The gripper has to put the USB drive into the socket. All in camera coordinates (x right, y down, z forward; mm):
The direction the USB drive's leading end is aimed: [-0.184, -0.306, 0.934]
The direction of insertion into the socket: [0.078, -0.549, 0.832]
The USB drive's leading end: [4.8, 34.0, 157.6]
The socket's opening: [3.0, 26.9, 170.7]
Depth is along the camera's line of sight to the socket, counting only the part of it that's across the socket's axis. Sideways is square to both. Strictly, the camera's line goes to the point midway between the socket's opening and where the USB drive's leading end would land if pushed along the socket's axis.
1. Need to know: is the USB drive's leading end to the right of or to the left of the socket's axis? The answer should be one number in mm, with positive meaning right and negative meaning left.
2.8

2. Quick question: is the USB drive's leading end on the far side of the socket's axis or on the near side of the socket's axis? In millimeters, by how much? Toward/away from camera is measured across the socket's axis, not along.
1.4 mm to the near side

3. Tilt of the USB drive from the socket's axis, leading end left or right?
Left

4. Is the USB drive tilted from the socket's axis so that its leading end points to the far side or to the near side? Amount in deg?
16° to the far side
